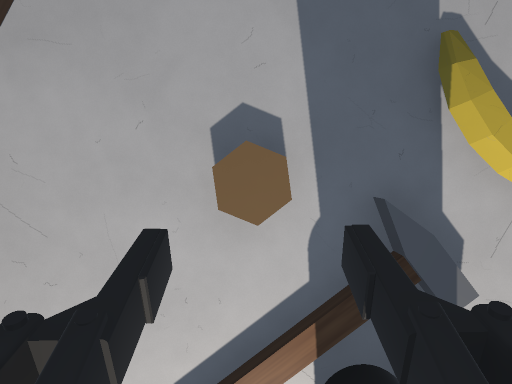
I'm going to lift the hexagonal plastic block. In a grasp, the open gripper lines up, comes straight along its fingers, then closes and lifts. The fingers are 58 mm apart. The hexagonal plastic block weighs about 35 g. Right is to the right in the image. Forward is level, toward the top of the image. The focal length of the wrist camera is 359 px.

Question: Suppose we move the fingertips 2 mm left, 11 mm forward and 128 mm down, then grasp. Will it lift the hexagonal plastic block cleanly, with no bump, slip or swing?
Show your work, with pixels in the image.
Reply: Open fingertips: (210, 194) and (294, 192)
Their height above the table: 9 mm
Way in: clear.
The fingers overlap it by 12 mm from their tips.
Width at the pads: 50 mm
Once gripped, the pads press on it head-on.
Weight: about 35 g
Center of mass: (252, 183)
The pads can hold that.
Answer: Yes

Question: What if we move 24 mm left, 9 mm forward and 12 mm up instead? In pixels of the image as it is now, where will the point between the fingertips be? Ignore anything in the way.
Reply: (176, 226)

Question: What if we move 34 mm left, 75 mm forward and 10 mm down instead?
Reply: (159, 30)
